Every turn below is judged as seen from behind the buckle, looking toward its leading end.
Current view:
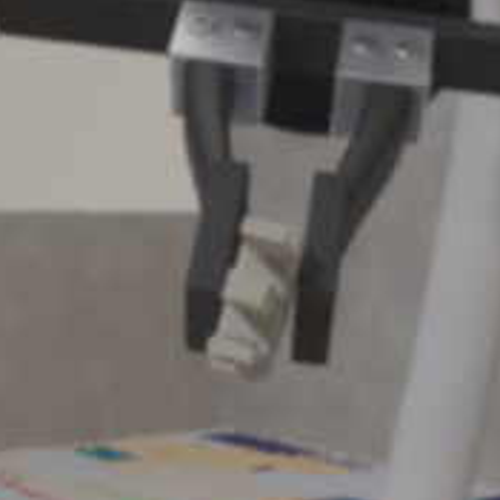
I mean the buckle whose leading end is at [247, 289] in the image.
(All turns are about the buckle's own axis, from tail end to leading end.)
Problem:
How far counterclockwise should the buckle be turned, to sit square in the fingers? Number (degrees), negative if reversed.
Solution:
-8.9
